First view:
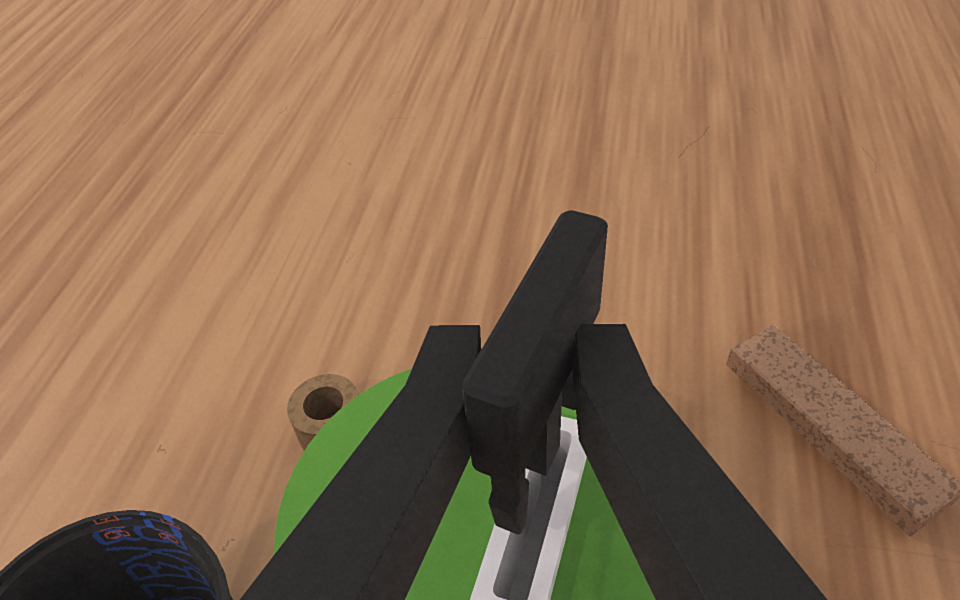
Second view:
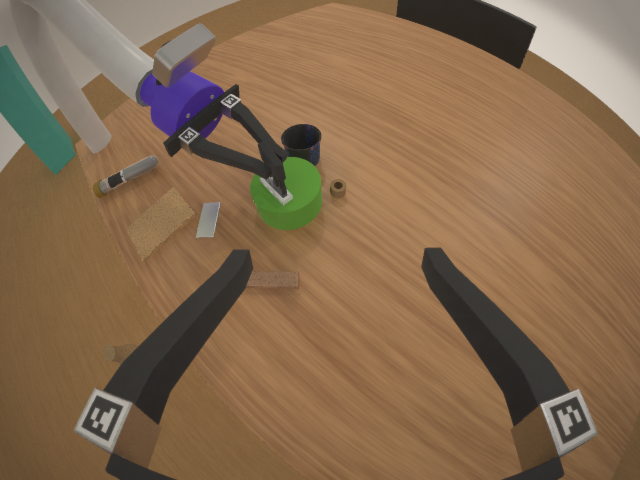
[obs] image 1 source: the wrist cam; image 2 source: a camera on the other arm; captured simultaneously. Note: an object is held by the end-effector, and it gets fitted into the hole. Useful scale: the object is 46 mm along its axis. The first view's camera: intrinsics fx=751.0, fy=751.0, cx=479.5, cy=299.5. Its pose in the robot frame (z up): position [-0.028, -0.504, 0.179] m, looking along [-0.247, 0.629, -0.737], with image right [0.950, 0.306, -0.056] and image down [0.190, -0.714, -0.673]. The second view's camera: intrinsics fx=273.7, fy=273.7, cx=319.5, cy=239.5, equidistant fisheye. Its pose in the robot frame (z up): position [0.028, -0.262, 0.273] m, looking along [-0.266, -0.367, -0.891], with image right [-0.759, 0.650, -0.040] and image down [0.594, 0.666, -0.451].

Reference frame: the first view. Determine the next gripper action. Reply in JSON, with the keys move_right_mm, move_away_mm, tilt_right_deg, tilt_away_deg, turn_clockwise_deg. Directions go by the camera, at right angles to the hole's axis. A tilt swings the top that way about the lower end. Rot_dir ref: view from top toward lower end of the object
{"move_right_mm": -1.0, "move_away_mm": -5.9, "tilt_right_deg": 0, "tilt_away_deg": 0, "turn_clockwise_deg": -7}
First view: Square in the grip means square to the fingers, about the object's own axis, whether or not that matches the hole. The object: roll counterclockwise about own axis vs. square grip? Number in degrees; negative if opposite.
-23
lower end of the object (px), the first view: [540, 457]
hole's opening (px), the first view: [535, 507]
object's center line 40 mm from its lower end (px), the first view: [541, 321]
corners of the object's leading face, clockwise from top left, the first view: [558, 389], [582, 397], [520, 535], [493, 524]
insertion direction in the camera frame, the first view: [0.06, 0.67, 0.74]
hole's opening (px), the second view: [275, 186]
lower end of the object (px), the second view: [277, 184]
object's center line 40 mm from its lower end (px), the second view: [270, 157]
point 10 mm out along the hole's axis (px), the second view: [273, 180]
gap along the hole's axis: 9.0 mm
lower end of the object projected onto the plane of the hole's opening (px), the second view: [279, 189]
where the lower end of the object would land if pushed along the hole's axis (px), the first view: [540, 480]
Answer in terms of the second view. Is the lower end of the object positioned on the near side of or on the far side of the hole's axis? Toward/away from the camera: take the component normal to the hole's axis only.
near side
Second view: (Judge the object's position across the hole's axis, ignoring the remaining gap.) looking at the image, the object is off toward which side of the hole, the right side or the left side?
the right side
